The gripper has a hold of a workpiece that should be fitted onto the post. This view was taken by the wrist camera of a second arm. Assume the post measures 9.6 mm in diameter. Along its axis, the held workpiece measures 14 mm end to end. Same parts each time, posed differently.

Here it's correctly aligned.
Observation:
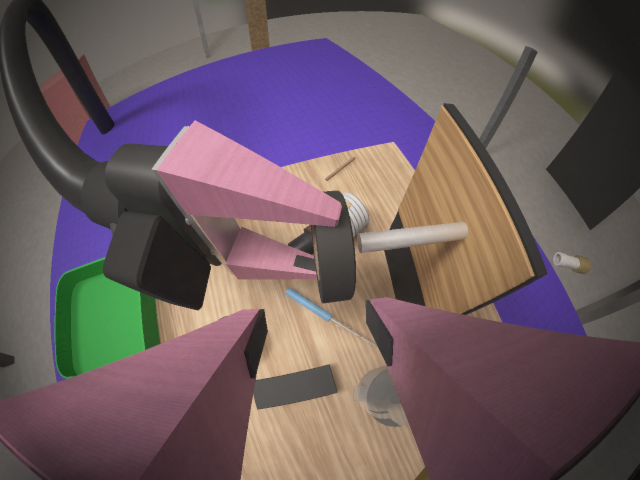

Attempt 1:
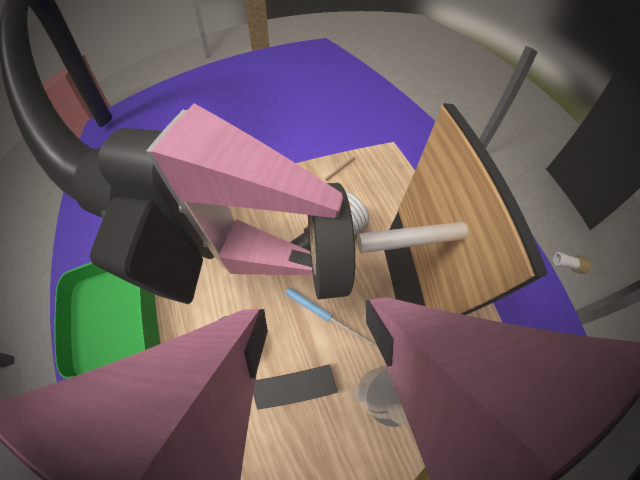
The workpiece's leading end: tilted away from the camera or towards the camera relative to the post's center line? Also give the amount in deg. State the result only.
away, 2°
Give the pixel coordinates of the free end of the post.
(359, 243)
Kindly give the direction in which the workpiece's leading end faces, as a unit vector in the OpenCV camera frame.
[0.99, -0.08, 0.11]

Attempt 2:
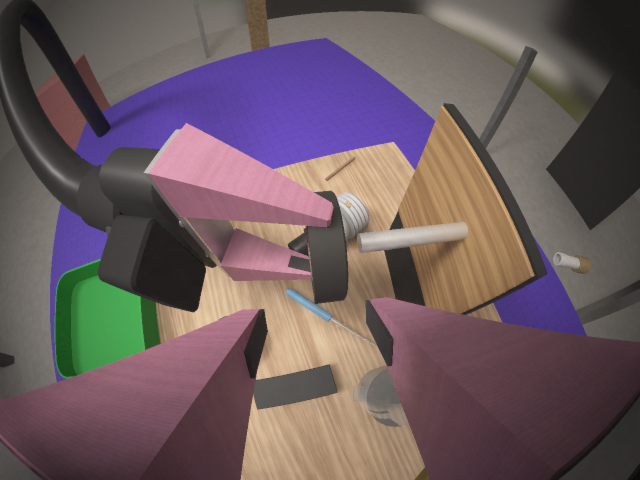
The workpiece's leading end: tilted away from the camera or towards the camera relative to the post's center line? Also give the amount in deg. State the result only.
0°
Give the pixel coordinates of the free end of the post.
(359, 243)
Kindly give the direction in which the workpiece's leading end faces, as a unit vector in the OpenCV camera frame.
[0.99, -0.11, 0.08]

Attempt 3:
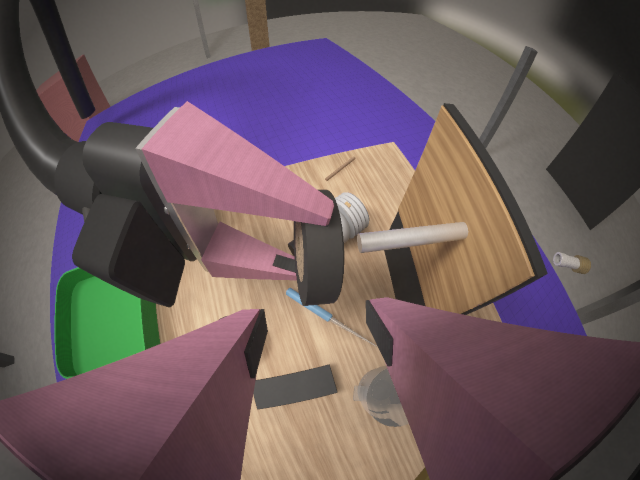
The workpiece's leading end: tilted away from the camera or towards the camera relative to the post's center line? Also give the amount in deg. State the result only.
away, 7°
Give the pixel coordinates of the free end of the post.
(359, 243)
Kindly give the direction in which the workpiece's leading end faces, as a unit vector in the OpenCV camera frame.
[0.98, -0.04, 0.20]

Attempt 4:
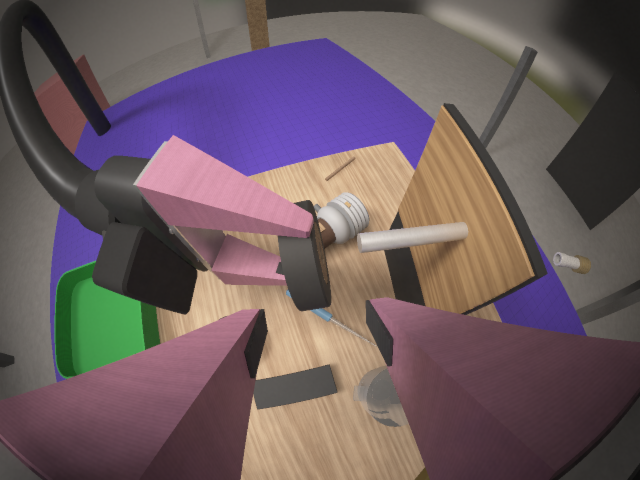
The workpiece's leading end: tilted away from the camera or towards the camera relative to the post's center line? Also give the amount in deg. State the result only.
towards, 9°
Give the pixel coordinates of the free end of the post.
(359, 243)
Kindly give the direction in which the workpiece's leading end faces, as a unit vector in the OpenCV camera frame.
[0.98, -0.19, -0.07]

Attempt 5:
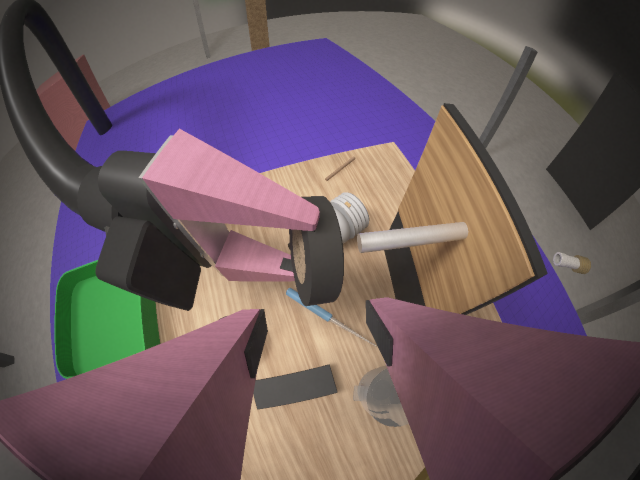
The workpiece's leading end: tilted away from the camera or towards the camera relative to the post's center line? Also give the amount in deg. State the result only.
away, 11°
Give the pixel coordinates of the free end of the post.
(359, 243)
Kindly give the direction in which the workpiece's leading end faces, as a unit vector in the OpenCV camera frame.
[0.96, -0.08, 0.27]

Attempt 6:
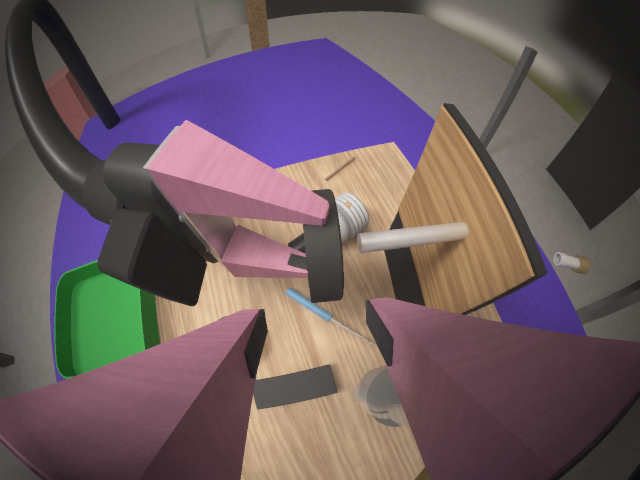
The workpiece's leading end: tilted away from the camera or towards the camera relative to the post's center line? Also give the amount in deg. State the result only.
towards, 2°
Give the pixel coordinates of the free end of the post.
(359, 243)
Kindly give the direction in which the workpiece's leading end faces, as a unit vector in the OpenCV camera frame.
[0.99, -0.09, 0.05]

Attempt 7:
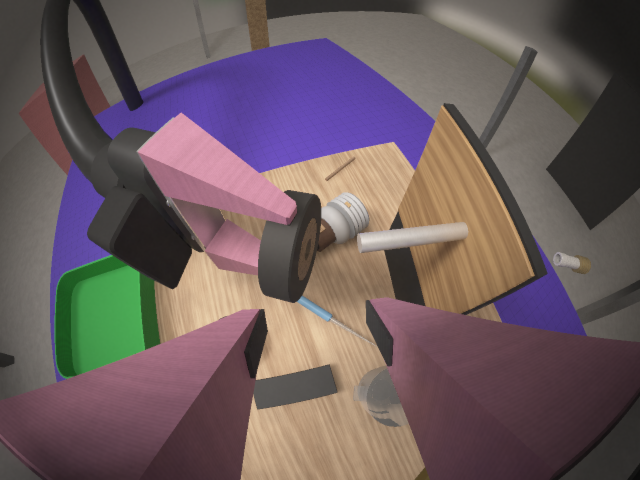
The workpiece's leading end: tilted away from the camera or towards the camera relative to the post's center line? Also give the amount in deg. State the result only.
towards, 13°
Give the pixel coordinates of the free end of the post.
(359, 243)
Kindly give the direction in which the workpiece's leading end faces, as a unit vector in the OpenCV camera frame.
[0.97, 0.19, -0.15]
